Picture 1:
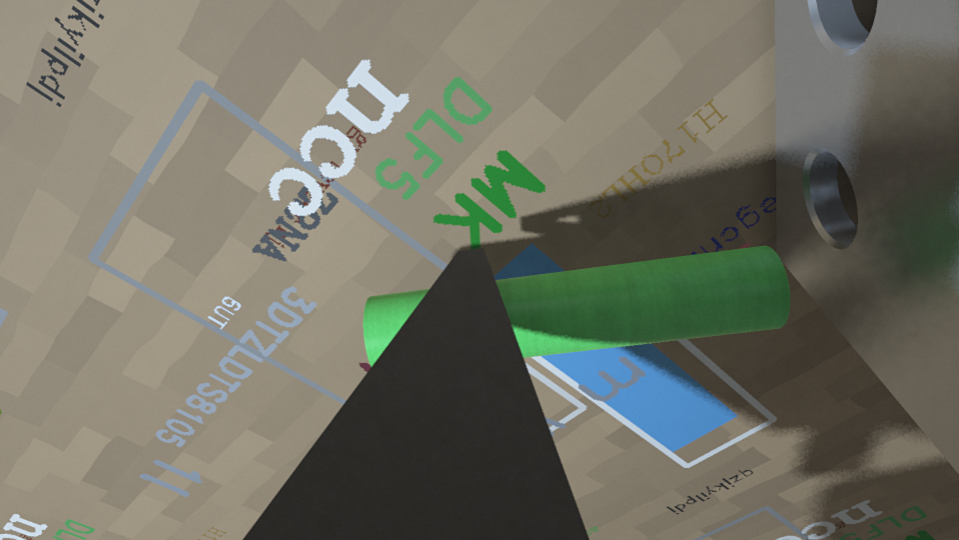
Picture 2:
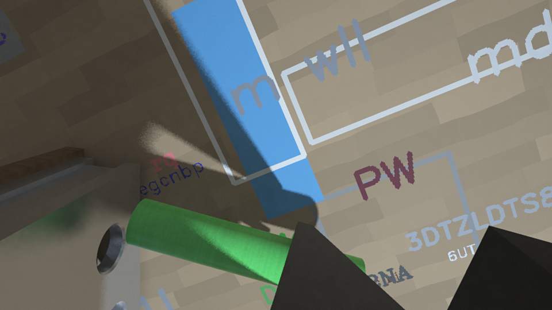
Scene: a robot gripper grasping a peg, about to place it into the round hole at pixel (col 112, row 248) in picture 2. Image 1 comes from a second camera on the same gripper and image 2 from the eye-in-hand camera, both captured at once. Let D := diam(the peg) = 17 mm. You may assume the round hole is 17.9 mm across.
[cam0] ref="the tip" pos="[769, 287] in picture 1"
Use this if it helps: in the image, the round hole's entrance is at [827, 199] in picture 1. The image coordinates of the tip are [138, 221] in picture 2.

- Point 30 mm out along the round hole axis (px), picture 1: [667, 239]
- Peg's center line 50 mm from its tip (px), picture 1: [525, 316]
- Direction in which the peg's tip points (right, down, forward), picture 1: [0.99, -0.13, -0.09]
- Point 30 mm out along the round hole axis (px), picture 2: [187, 258]
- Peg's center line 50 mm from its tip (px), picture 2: [270, 257]
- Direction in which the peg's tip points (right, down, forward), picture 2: [-0.96, -0.27, 0.00]
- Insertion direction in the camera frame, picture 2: [-0.99, -0.12, 0.04]
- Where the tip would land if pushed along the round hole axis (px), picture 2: [105, 216]
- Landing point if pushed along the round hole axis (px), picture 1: [833, 272]
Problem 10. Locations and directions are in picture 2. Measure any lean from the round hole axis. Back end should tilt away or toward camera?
toward
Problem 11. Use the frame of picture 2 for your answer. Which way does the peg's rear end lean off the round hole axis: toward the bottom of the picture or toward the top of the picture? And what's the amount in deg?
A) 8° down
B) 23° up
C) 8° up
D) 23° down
A
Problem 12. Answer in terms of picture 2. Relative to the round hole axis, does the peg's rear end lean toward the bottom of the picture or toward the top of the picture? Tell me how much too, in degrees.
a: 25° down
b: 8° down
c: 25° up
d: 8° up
b
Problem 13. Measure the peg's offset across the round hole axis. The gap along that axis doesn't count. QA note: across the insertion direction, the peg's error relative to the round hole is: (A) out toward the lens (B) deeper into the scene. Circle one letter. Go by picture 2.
A
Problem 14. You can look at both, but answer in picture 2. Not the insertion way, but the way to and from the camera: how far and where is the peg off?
11.0 mm too close to the camera
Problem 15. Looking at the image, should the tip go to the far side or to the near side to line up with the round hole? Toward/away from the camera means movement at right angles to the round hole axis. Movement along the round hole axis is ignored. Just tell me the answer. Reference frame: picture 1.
Near side
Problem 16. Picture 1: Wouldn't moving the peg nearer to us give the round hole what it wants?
Yes
